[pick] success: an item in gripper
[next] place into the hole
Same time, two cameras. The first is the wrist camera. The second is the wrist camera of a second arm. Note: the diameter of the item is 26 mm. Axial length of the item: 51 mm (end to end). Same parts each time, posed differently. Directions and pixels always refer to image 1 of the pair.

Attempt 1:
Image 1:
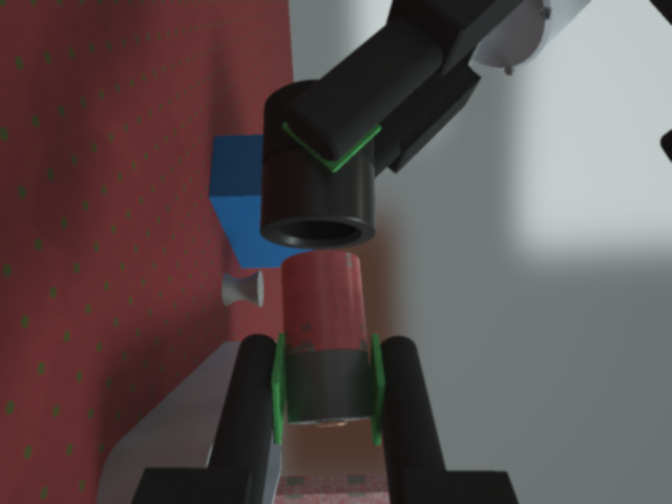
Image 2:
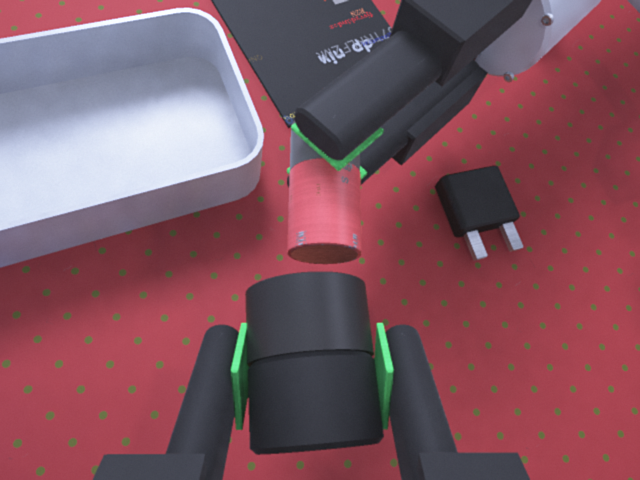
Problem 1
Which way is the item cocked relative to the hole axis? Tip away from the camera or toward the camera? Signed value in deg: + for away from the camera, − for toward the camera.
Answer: 5
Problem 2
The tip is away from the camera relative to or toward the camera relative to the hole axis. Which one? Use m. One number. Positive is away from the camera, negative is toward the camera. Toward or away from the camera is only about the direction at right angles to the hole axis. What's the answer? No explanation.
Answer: -0.0074
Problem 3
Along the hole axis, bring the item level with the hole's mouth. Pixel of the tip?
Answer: (320, 228)
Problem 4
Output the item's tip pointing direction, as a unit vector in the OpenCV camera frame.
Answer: [-0.08, -0.94, 0.34]

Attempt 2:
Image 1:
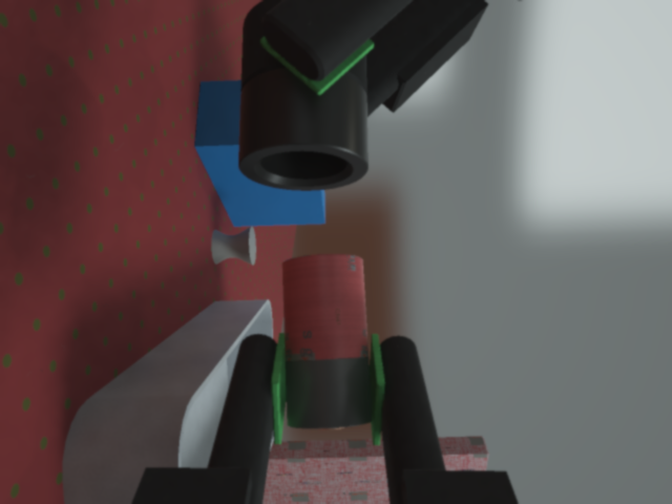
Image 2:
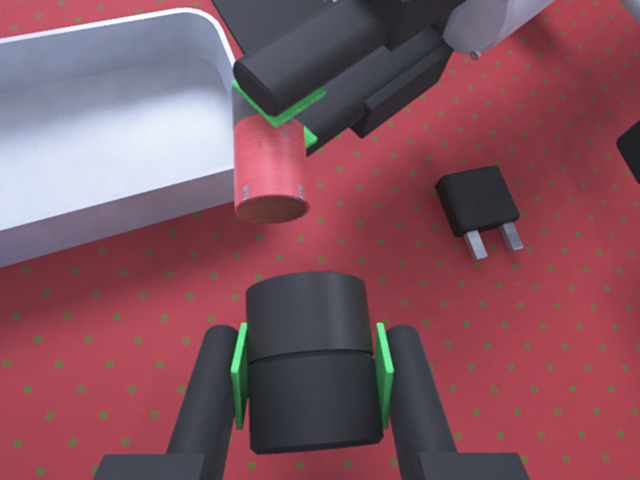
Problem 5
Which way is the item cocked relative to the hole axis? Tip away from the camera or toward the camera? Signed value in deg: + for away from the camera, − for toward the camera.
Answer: 0
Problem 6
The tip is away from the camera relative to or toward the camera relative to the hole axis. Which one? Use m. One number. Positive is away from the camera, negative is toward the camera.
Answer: 0.0097
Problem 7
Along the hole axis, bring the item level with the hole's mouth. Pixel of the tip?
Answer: (322, 181)
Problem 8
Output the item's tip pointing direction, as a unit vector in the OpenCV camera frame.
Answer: [-0.05, -0.98, 0.20]
